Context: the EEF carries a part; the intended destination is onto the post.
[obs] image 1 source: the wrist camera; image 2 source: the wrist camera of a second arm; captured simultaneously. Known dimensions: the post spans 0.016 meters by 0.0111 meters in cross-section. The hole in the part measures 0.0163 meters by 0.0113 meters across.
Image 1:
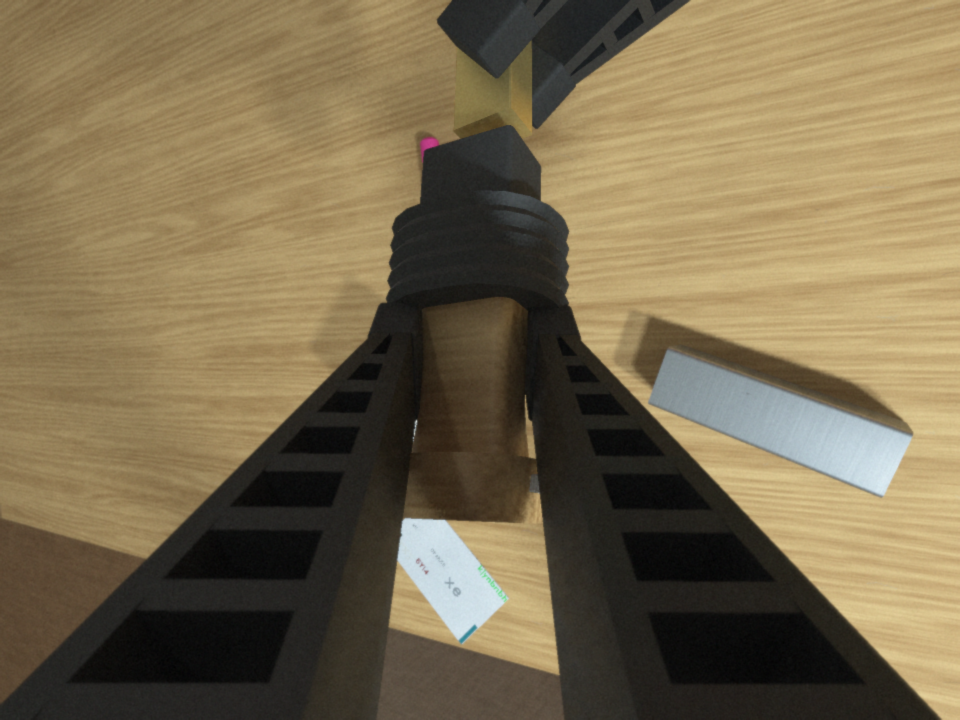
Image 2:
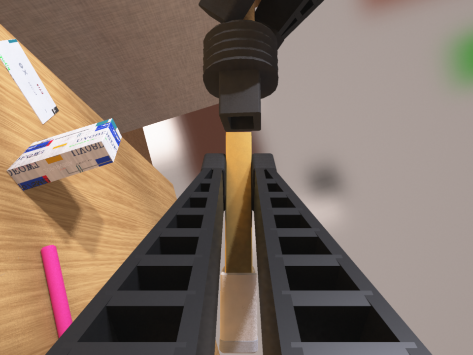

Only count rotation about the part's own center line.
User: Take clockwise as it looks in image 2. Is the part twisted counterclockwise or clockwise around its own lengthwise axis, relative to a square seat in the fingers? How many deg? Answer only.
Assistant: 28° clockwise
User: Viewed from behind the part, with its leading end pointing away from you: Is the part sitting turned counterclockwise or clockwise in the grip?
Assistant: Counterclockwise
